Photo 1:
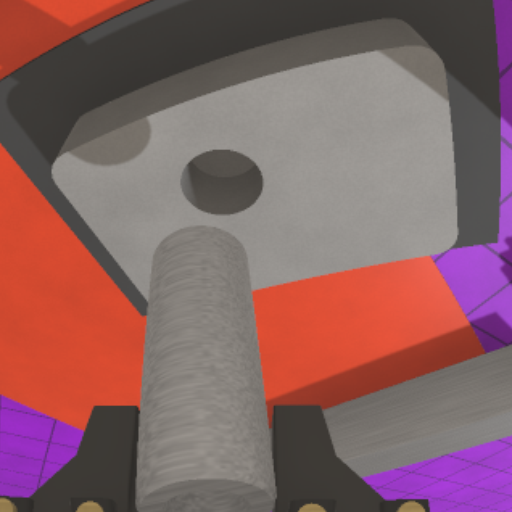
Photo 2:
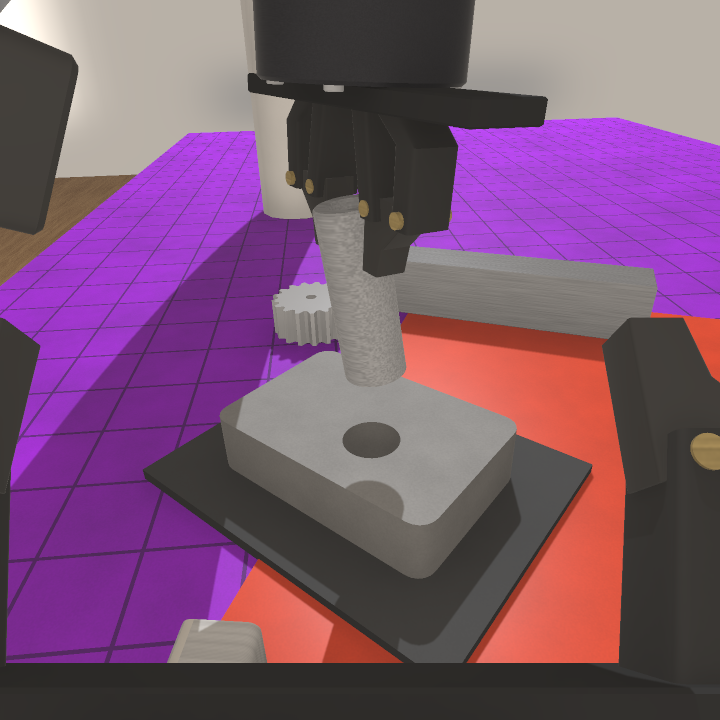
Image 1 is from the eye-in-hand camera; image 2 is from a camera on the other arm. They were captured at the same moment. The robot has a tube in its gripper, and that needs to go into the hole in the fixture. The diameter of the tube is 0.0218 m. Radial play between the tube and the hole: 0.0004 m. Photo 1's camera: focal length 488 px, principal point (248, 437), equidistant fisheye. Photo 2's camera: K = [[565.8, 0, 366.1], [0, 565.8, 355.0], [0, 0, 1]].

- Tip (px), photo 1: (200, 265)
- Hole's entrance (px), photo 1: (221, 183)
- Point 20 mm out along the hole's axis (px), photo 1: (218, 228)
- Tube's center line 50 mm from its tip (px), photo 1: (204, 455)
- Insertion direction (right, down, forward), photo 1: [0.00, -0.90, 0.44]
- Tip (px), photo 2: (375, 370)
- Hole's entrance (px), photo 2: (371, 439)
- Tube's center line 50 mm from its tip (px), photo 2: (352, 233)
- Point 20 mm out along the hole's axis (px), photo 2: (370, 396)
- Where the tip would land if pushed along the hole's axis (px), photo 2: (377, 444)
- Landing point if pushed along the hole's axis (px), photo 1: (208, 184)
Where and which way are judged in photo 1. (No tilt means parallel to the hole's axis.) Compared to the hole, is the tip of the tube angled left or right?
Left.
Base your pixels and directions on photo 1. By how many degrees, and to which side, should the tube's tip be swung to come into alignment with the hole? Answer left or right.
4 degrees, right
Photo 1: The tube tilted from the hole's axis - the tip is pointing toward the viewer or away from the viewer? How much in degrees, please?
Away, 7 degrees
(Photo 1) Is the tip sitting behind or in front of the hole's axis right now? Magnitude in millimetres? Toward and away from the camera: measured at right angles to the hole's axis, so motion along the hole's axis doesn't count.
Behind, 0.6 mm
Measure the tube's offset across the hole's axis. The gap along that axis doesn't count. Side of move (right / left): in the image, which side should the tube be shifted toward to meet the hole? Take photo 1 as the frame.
Right
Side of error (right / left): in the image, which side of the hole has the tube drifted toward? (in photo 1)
Left
